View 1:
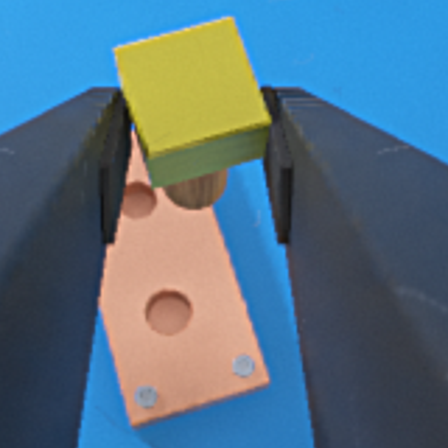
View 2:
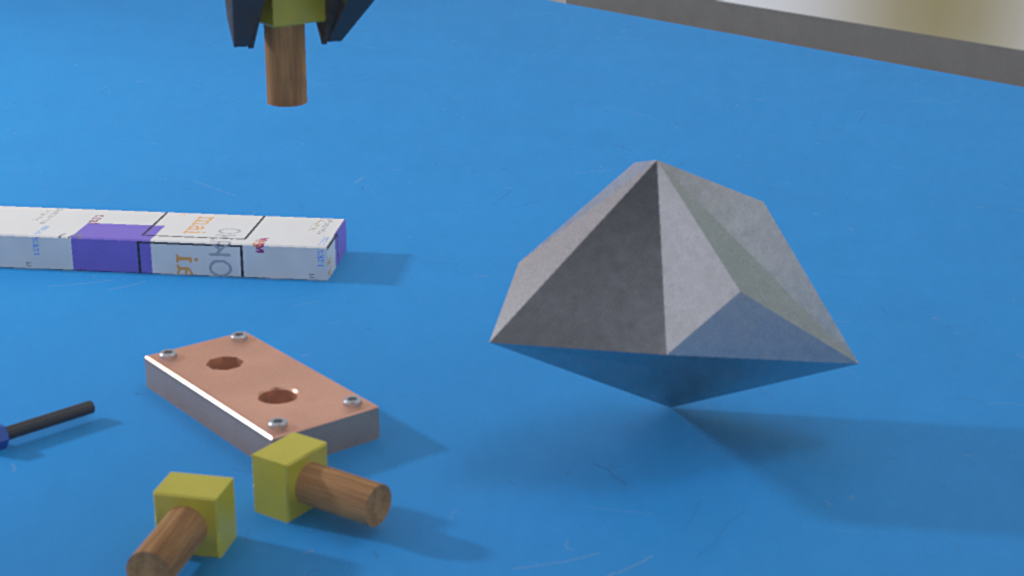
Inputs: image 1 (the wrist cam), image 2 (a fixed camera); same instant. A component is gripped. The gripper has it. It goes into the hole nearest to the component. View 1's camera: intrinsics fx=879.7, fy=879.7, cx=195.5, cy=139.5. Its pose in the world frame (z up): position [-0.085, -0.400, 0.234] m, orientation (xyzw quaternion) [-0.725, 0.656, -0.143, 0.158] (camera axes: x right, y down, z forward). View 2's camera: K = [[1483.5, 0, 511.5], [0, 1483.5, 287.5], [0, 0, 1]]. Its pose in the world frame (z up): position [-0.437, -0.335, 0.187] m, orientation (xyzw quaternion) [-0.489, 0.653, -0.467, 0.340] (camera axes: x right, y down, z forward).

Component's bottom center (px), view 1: [193, 178]
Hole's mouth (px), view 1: [169, 310]
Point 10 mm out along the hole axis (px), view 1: [168, 301]
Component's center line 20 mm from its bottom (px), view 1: [192, 130]
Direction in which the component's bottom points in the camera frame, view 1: [0.01, 0.39, 0.92]
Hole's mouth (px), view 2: [277, 395]
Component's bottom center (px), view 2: [287, 102]
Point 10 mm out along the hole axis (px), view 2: [276, 364]
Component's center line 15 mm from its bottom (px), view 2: [285, 48]
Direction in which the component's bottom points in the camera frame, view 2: [-0.02, 0.93, 0.36]
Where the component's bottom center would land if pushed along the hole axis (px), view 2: [298, 390]
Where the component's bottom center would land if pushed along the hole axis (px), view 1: [194, 305]
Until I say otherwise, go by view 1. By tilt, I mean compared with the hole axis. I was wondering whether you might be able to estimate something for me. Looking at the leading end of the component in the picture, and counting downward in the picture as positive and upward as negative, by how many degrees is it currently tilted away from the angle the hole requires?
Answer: -2°
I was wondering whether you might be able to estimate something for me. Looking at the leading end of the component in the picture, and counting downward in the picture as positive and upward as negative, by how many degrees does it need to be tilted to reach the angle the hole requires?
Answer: +2°
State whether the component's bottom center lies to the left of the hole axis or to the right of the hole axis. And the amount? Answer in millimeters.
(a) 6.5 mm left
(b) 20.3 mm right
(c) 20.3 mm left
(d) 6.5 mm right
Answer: d
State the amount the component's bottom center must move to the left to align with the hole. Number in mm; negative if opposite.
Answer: 6.5
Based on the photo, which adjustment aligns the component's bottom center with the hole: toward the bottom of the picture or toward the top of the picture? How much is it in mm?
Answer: Down, 1.3 mm
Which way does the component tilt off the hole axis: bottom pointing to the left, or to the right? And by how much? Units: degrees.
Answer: 0°
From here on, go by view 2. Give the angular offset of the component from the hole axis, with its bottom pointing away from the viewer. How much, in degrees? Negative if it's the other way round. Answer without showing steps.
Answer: 2
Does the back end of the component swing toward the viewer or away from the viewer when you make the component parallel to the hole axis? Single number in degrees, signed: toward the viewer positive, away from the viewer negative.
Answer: -2
